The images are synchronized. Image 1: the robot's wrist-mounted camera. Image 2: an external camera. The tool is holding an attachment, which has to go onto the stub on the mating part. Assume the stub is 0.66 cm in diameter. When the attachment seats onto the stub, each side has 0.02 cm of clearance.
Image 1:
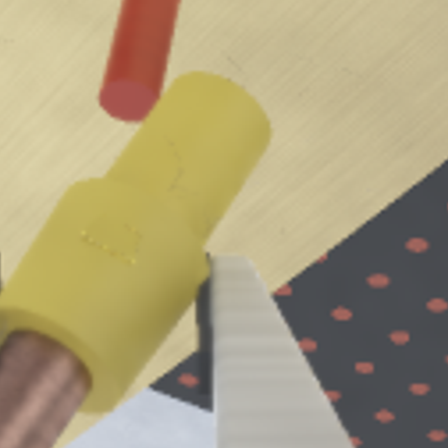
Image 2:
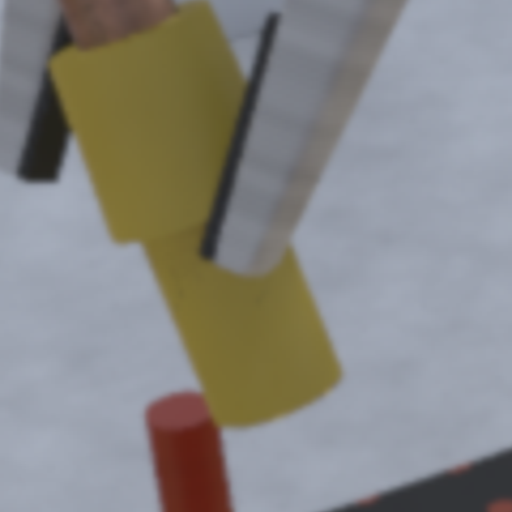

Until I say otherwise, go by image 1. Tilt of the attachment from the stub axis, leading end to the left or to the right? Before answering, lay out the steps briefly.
Leading end at [220, 114]
30 mm back along its center line: [74, 326]
If it were straight, that would be at [179, 355]
The difference has a component of 109.0 px to the left
At about 10.95 px/mm, that's 109.0 / 10.95 = 10.0 mm
Its tail end leans asin(10.0 / 30) = 19° that way, so its leading end points to the right
=> Right

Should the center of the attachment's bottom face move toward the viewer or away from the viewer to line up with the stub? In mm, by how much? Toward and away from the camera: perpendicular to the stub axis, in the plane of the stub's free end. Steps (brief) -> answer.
Image 1: leading end at [220, 114], stub at [128, 101]
Image 2: leading end at [280, 399], stub at [180, 409]
Let g be the gap along the axis, d the offset away from image 1's camera, and s the offset to the right in image 1
s ≈ 9.7 mm
In image 1 it looks -0.8 mm out along the axis: 0.75 g + 0.67 d - 0.03 s = -0.8
In image 2 it looks -0.6 mm out along the axis: 0.87 g - 0.28 d - 0.4 s = -0.6
Solving: g = 2.6 mm, d = -3.7 mm
=> Away, 3.7 mm
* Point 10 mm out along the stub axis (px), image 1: [112, 173]
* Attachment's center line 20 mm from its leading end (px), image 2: [193, 188]
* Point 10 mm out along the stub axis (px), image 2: [164, 310]
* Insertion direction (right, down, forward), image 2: [0.10, 0.89, 0.45]
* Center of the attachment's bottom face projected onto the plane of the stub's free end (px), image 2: [284, 424]
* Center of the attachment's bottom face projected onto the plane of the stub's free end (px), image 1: [223, 96]

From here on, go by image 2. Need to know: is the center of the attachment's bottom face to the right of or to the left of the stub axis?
Right

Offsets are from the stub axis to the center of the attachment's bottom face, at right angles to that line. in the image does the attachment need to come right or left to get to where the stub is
left
